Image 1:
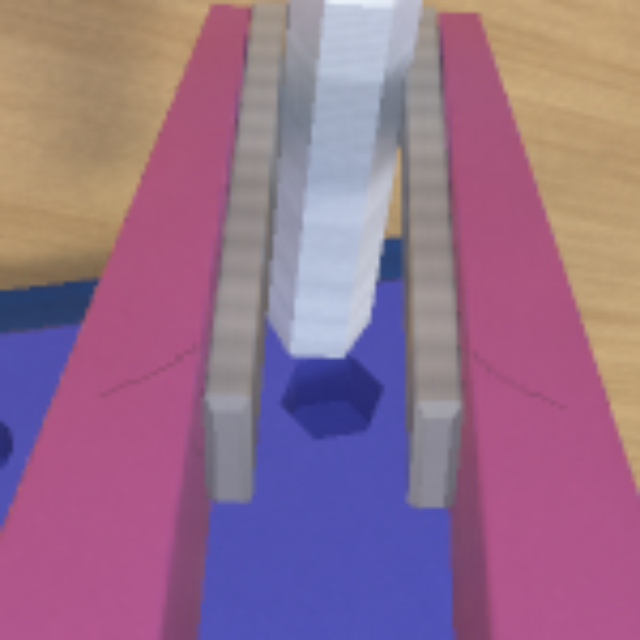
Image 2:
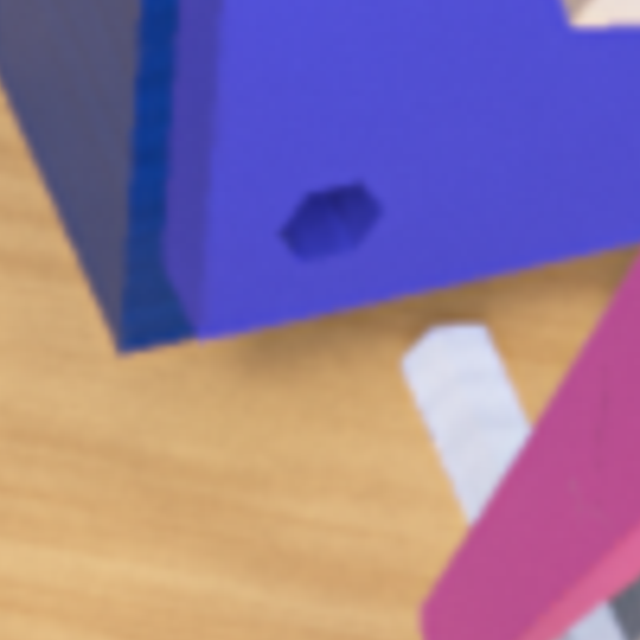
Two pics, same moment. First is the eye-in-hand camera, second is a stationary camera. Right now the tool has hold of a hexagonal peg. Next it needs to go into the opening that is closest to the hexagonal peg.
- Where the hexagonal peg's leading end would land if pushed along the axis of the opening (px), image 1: [311, 432]
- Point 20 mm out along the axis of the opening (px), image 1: [341, 254]
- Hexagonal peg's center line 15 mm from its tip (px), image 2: [517, 517]
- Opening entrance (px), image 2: [331, 222]
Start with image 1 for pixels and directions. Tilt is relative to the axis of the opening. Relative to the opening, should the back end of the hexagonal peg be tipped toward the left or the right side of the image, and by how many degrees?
Toward the left side, 2 degrees
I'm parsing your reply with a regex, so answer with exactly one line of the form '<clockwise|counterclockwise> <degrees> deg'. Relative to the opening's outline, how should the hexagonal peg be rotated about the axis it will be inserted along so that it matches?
counterclockwise 13 deg
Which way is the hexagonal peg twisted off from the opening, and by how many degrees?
Clockwise, 13°
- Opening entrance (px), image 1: [331, 395]
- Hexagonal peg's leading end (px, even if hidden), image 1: [317, 321]
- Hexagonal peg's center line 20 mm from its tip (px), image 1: [338, 141]
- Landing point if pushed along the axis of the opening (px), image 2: [362, 187]
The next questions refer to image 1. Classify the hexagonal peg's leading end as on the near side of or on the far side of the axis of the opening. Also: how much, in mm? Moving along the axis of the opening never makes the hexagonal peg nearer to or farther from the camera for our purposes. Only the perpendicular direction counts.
Near side, 3 mm
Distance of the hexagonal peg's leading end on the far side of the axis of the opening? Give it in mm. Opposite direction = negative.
-3
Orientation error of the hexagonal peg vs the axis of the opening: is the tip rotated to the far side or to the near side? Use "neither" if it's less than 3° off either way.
neither
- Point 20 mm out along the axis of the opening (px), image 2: [431, 426]
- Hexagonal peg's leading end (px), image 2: [445, 353]
